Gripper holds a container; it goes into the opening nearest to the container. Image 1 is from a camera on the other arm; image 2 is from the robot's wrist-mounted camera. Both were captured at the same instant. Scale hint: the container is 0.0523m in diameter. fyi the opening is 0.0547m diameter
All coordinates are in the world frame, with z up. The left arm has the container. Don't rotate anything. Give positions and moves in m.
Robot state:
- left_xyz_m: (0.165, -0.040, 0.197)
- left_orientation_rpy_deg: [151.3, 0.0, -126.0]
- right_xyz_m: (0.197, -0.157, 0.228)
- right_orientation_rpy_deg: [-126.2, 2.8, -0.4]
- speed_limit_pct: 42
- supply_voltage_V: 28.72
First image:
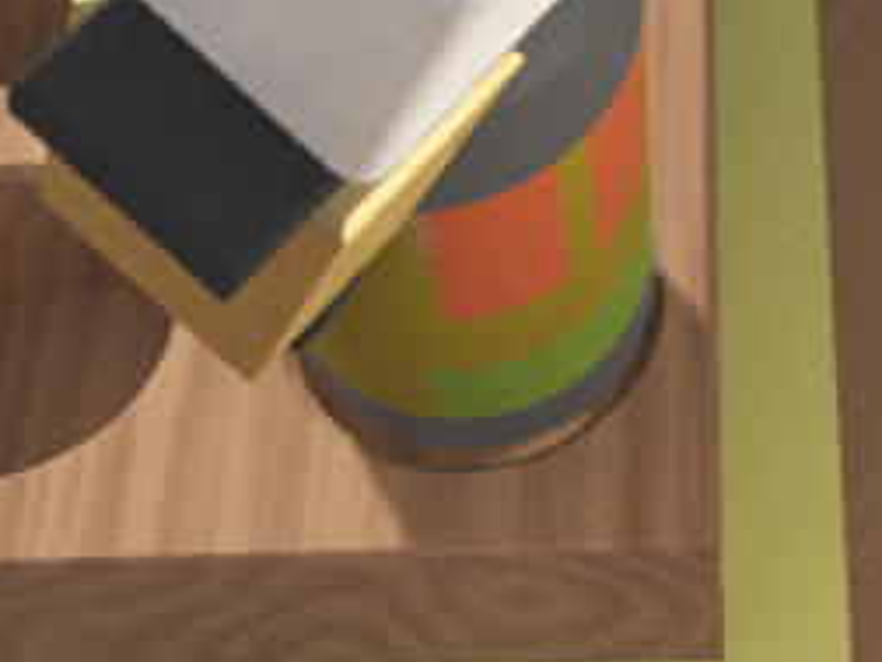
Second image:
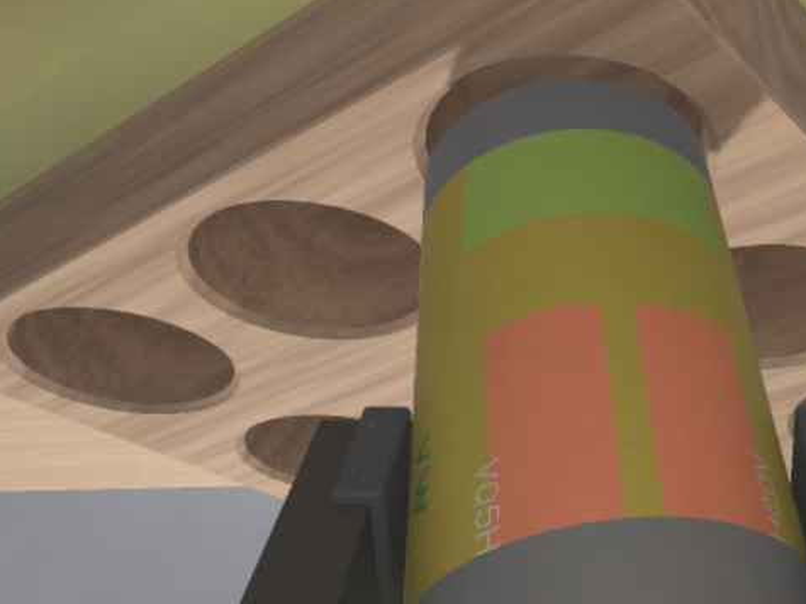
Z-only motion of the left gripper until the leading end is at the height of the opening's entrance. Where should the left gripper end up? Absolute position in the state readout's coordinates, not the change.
(0.165, -0.040, 0.190)
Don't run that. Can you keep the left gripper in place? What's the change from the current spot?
(0.000, 0.000, 0.000)
